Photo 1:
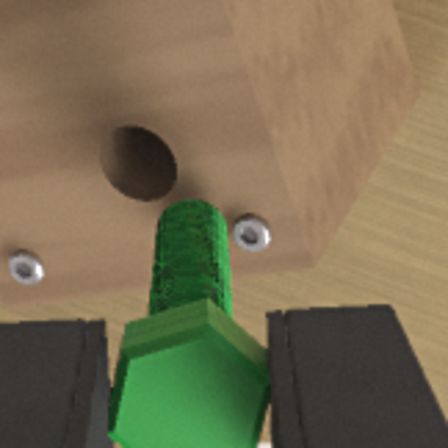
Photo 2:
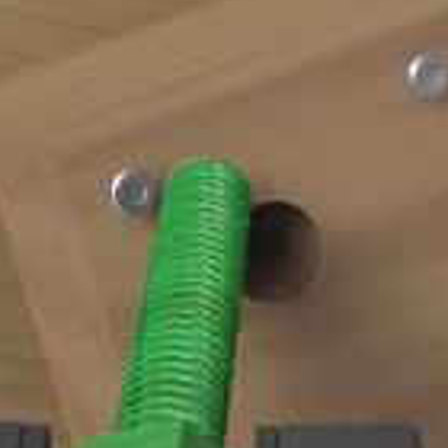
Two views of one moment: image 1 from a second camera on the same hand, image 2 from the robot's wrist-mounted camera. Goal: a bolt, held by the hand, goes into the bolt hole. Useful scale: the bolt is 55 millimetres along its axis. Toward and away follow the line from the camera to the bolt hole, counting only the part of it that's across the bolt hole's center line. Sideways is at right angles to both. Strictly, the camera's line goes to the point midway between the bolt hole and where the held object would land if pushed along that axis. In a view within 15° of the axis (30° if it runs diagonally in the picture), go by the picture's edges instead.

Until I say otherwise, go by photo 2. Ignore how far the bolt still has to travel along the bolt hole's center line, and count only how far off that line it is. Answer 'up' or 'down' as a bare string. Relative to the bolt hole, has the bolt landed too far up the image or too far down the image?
up

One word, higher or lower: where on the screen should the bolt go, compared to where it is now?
lower

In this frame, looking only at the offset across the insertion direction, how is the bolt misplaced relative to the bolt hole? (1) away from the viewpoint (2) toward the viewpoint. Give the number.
2

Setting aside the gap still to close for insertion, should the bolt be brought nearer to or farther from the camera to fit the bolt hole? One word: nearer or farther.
farther

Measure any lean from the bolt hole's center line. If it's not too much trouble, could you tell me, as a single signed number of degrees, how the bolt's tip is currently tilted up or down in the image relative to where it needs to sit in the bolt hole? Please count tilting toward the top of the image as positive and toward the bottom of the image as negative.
+24°

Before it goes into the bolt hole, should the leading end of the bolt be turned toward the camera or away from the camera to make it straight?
toward

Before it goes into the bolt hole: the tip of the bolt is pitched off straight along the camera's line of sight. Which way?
Away from the lens
